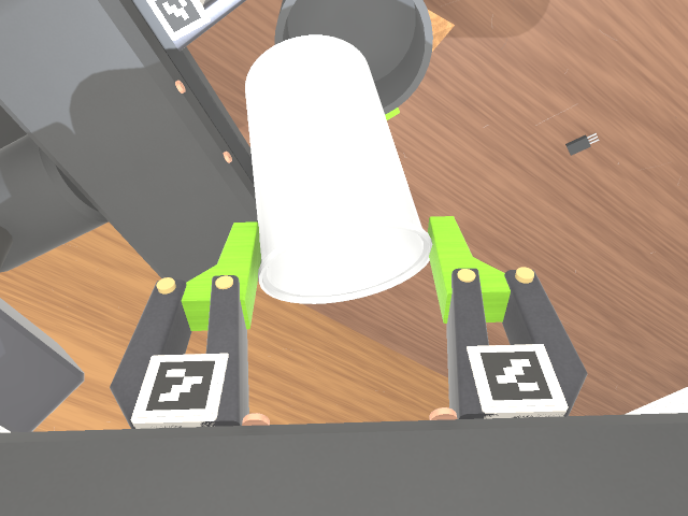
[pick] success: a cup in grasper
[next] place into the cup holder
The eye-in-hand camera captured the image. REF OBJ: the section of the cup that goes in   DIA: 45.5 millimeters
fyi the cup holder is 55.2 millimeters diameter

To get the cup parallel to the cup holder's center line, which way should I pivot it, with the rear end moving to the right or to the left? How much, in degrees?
Left, 10 deg
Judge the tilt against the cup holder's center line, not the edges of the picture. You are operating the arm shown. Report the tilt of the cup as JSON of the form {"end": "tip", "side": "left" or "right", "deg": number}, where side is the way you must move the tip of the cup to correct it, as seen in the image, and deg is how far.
{"end": "tip", "side": "right", "deg": 10}
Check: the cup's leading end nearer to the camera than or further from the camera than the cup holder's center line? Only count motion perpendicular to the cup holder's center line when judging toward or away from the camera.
Further
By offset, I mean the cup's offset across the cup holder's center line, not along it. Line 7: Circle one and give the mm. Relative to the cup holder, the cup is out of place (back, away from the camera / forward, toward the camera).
Back, away from the camera, 6.0 mm
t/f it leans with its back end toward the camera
false
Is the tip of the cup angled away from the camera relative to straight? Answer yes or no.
no
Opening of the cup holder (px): [353, 48]
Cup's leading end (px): [308, 86]
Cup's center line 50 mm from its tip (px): [333, 203]
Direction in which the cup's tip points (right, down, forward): [-0.19, -0.89, 0.42]
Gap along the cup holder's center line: 21.9 mm
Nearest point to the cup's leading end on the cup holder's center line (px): [355, 70]
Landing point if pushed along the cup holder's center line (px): [310, 63]
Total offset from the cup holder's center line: 18.0 mm
